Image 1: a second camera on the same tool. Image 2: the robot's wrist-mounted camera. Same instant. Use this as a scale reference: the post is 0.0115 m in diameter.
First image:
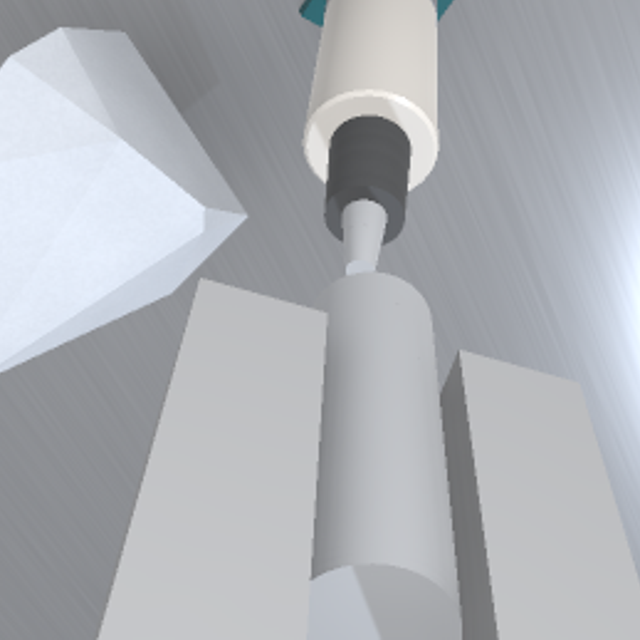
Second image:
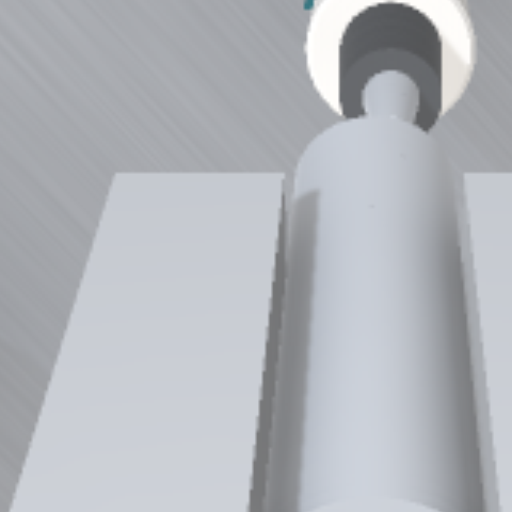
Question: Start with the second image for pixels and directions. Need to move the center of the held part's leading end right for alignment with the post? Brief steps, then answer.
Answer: Leading end at x=374, y=182, post at x=391, y=134
Gap along the axis ≈ 8.7 mm
Pushed straight on, it lands at x=375, y=143
Its miss has a component of 15.6 px left
Scale that way ≈ 10.66 px/mm
Offset = 15.6 / 10.66 = 1.5 mm
Answer: yes
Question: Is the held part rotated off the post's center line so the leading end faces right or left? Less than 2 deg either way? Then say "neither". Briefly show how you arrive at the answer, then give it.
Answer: Leading end at x=374, y=182
30 mm back along its center line: x=374, y=456
If it were straight, that would be at x=368, y=376
The difference has a component of 6.4 px right
At about 15.34 px/mm, that's 6.4 / 15.34 = 0.4 mm
Its tail end leans asin(0.4 / 30) = 1° that way, so its leading end points left
Answer: neither
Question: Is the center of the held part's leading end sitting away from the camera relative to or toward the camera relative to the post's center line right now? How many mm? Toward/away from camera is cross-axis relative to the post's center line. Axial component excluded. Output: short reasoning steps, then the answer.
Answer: The second image: leading end at x=374, y=182, post at x=391, y=134
The first image: leading end at x=370, y=323, post at x=360, y=270
Let g be the gap along the axis, d the offset away from the second image's camera, and s the offset to the right in the second image
s ≈ -1.5 mm
In the second image it looks 4.0 mm out along the axis: 0.37 g + 0.93 d + 0.01 s = 4.0
In the first image it looks 5.7 mm out along the axis: 0.69 g - 0.7 d - 0.18 s = 5.7
Solving: g = 8.7 mm, d = 0.8 mm
Answer: away, 0.8 mm
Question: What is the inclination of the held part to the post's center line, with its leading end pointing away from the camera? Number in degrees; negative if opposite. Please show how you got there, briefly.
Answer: If it were straight, the held part would be seen about 24° from end-on
It's seen about 35° from end-on
Its tail end leans 35 - 24 = 11° away from the camera, so its leading end points toward the camera
Answer: -11
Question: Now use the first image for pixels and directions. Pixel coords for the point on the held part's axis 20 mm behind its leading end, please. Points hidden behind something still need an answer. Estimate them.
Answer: x=370, y=450
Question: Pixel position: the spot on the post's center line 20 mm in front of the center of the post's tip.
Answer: x=348, y=407
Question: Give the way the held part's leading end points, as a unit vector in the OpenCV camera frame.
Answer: [0.00, -0.35, 0.94]
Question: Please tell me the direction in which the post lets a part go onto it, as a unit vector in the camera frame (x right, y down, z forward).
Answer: [0.05, -0.52, 0.85]
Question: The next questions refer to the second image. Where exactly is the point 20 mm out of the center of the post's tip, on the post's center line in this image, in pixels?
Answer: x=391, y=231
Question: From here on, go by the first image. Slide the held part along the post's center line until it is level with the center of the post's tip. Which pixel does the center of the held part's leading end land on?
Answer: x=373, y=269
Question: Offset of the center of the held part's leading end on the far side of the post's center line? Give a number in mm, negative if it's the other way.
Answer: -0.5
